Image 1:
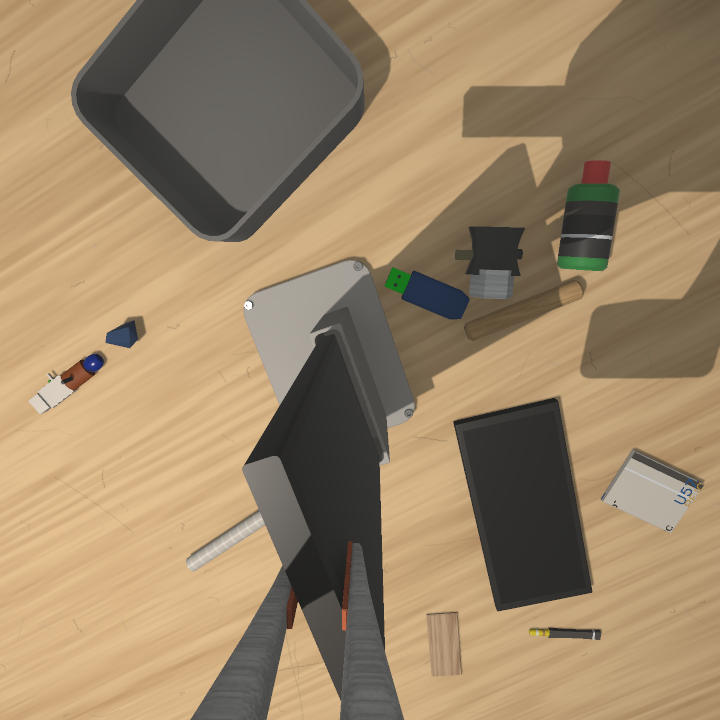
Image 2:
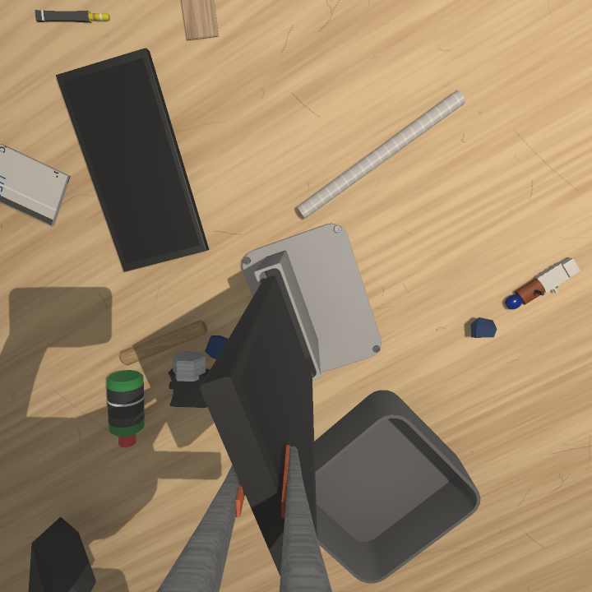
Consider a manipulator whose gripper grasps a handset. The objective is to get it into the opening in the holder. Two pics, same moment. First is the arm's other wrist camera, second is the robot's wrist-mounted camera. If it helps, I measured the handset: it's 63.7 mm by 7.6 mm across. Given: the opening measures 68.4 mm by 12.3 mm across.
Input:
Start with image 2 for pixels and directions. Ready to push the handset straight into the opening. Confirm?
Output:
Yes. It's lined up and straight, so push it straight in.

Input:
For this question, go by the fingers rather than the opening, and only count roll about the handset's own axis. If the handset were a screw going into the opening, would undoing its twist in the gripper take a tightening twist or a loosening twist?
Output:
It would take a tightening twist of 19 degrees.

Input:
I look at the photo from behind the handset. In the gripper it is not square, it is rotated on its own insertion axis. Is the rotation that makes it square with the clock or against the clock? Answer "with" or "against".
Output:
with
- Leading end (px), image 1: (350, 400)
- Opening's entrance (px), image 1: (350, 400)
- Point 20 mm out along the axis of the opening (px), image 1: (348, 413)
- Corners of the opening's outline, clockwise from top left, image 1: (312, 336), (338, 327), (386, 460), (362, 468)
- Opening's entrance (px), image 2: (288, 326)
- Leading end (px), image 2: (288, 330)
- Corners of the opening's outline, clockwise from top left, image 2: (257, 273), (278, 266), (317, 376), (298, 382)
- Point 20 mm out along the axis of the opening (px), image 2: (286, 337)
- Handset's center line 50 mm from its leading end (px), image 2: (283, 363)
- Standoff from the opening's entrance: 4 mm
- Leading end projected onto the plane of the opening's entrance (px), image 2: (288, 328)
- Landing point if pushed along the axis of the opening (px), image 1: (350, 398)
